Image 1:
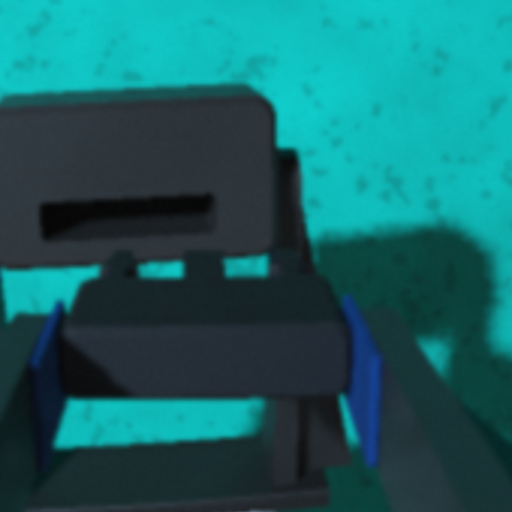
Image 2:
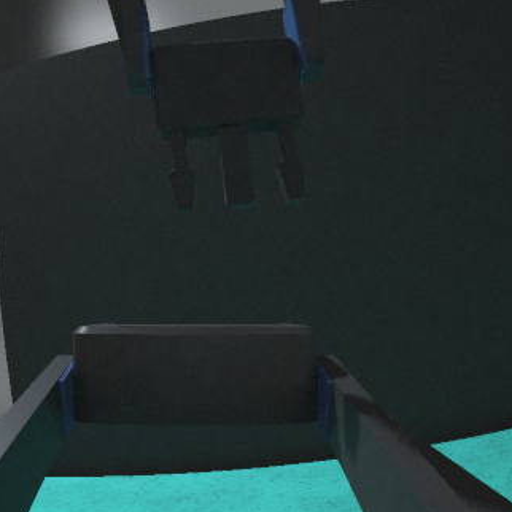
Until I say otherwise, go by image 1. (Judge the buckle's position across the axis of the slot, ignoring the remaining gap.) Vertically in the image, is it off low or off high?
Low
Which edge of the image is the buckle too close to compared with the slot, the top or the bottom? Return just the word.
bottom
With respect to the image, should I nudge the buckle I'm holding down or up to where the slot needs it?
up
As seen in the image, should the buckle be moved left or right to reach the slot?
Left
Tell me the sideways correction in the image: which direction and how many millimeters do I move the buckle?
Left, 12 mm
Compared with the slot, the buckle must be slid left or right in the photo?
Left
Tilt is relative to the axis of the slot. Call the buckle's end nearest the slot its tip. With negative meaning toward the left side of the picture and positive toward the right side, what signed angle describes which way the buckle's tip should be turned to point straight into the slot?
-5°
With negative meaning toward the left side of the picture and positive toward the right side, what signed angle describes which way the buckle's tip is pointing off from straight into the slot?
+5°
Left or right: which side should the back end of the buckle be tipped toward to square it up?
Right
